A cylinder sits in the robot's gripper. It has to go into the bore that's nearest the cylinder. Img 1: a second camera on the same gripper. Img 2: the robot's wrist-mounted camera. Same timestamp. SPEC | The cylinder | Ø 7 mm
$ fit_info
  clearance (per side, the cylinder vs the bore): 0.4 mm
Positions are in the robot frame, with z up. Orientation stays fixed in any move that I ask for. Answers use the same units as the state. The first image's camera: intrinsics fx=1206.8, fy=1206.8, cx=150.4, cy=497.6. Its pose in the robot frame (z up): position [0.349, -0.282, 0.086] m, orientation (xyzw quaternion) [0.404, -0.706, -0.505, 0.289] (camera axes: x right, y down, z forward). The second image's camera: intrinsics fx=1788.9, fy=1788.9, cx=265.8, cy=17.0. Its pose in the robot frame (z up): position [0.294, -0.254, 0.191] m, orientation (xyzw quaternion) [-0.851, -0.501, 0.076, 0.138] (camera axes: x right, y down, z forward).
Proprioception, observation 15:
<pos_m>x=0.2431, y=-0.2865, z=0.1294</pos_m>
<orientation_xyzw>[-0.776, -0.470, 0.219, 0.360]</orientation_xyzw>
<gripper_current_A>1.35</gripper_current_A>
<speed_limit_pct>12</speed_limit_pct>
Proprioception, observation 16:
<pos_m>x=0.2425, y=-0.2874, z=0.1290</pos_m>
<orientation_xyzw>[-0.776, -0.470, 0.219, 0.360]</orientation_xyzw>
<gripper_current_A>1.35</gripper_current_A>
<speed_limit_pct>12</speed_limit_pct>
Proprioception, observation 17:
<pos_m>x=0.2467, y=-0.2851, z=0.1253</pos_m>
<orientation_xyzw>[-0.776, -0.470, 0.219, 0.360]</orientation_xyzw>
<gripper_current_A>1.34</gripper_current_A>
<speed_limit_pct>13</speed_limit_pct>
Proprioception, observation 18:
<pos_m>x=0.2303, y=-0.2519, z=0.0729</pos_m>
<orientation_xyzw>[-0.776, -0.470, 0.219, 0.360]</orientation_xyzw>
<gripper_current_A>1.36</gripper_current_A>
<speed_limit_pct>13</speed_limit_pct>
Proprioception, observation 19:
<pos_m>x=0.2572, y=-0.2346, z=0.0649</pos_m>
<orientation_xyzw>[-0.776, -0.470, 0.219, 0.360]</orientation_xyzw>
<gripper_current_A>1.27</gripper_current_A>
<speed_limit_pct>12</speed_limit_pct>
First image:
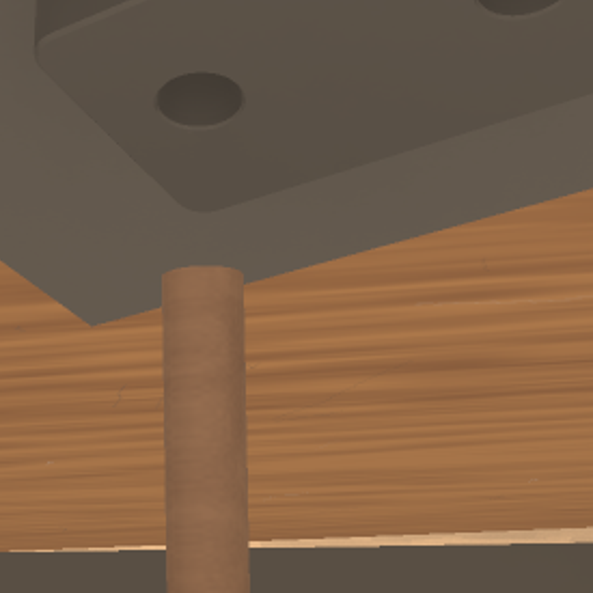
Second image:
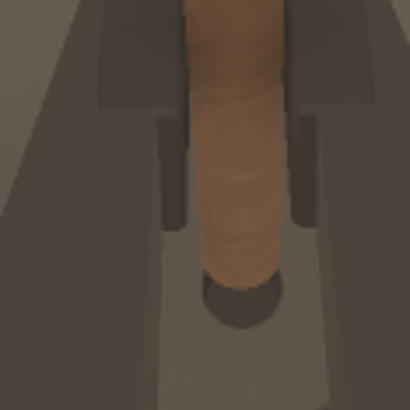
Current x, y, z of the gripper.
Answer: x=0.2572, y=-0.2346, z=0.0649

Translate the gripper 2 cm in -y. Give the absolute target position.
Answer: x=0.2572, y=-0.2546, z=0.0649
